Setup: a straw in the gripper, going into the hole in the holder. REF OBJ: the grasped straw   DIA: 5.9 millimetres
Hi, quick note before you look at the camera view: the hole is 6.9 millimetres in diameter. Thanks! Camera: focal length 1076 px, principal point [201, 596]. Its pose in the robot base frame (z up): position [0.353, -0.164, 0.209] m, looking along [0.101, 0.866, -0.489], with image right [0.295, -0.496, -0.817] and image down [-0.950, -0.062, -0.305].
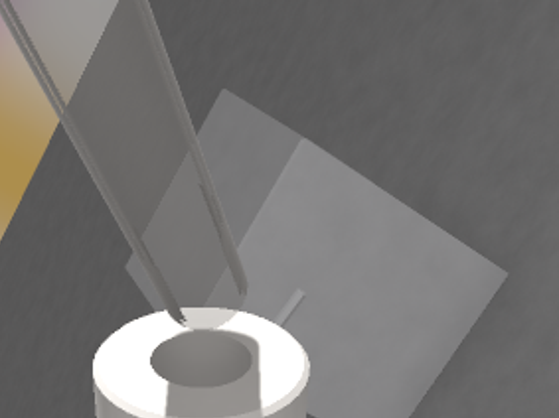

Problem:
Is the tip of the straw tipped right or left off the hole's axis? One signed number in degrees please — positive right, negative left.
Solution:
+11

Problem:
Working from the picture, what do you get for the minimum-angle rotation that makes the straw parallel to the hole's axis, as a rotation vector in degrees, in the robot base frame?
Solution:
[-2, 26, 28]

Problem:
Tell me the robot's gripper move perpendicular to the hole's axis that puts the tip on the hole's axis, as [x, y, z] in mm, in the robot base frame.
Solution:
[-2.6, -2.1, 0.6]

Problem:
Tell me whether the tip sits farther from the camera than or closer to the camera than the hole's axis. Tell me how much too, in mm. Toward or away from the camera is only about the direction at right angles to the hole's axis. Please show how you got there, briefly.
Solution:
Tip at [204, 289], hole at [201, 359]
Gap along the axis ≈ 3.3 mm
Pushed straight in, it lands at [204, 332]
Its miss has a component of 26.6 px farther from the camera
Scale that way ≈ 7.8 px/mm
Offset = 26.6 / 7.8 = 3.4 mm
=> Farther, 3.4 mm

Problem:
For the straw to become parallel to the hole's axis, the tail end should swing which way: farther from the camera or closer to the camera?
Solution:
Farther
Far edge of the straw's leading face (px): [198, 249]
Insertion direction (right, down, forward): [0.00, 0.71, 0.70]
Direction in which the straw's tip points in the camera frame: [0.20, 0.15, 0.97]
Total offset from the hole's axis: 3.4 mm
